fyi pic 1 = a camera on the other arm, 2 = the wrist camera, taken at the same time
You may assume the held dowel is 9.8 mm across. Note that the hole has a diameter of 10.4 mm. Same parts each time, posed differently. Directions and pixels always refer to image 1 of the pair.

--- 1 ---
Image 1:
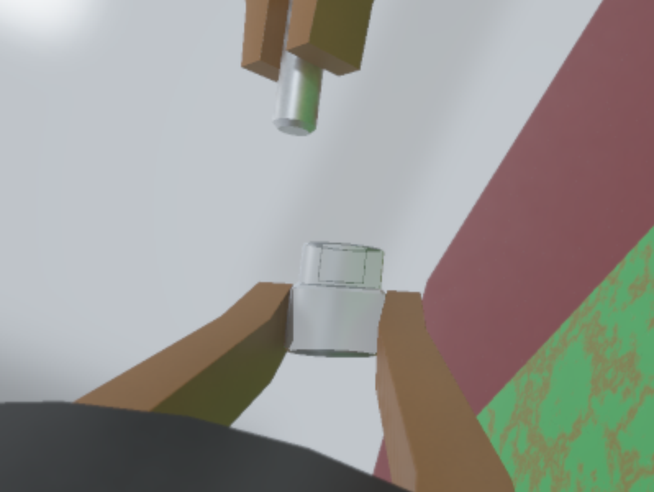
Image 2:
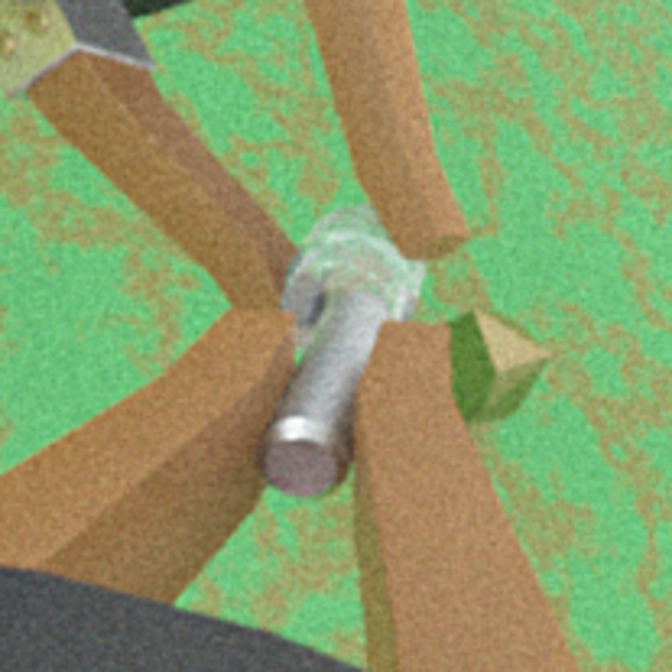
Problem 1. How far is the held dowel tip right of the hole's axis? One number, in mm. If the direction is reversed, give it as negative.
-14.3
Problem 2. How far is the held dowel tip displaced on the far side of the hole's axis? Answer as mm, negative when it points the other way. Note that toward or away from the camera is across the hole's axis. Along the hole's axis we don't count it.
-1.4

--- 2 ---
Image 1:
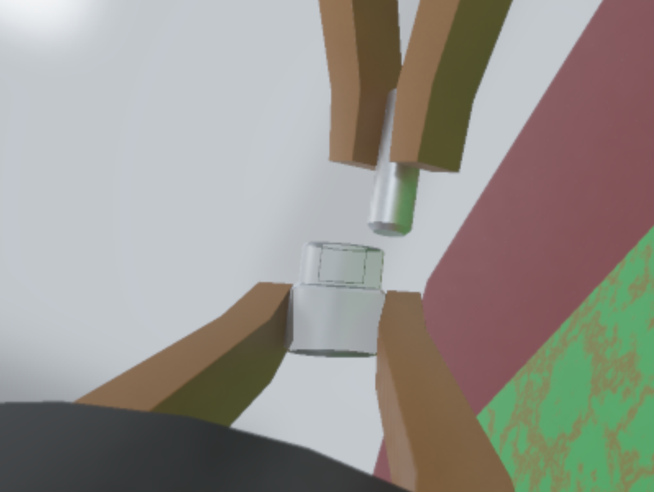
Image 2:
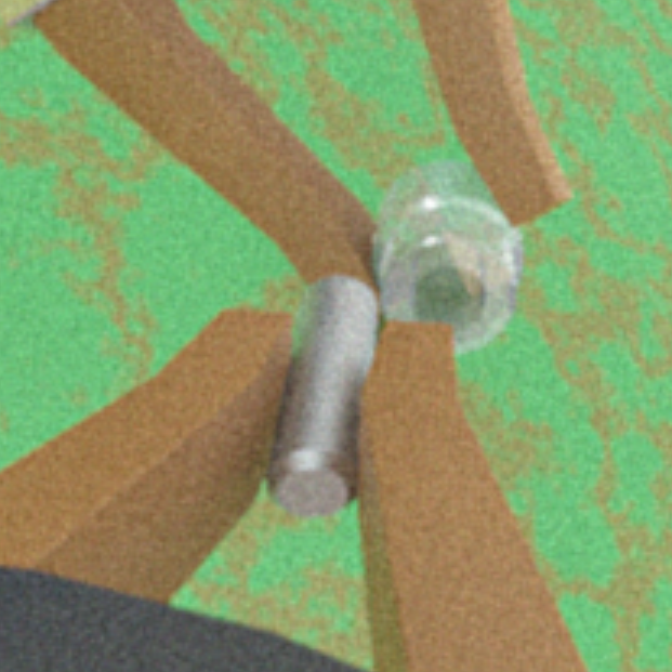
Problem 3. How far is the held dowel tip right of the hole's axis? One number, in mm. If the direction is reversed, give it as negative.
9.4
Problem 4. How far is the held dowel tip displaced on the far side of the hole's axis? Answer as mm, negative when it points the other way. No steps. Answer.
-10.6

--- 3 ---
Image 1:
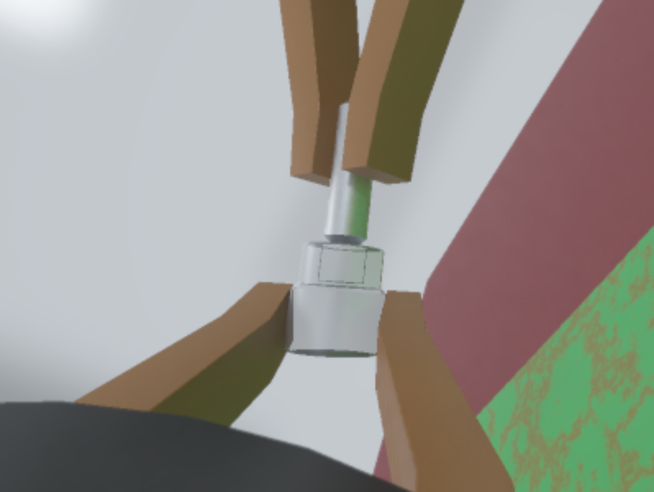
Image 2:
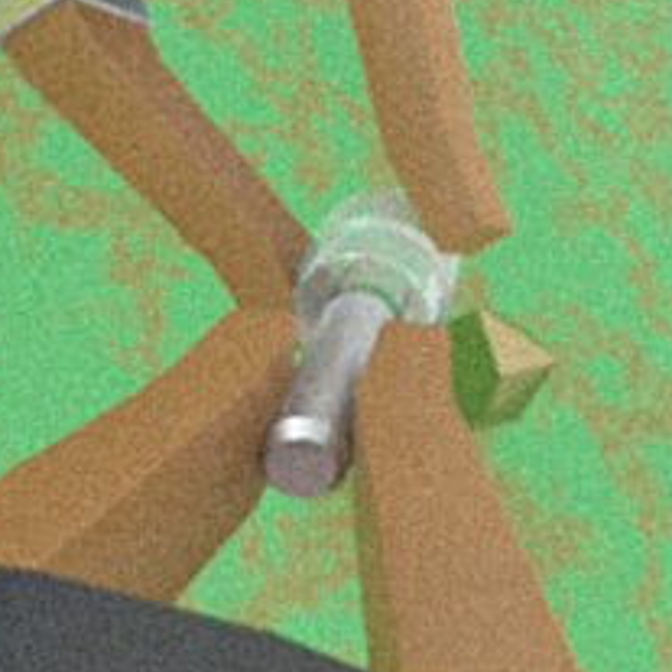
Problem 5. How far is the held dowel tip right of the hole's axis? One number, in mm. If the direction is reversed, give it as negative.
0.0
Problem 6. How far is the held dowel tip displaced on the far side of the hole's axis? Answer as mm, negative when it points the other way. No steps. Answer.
0.0
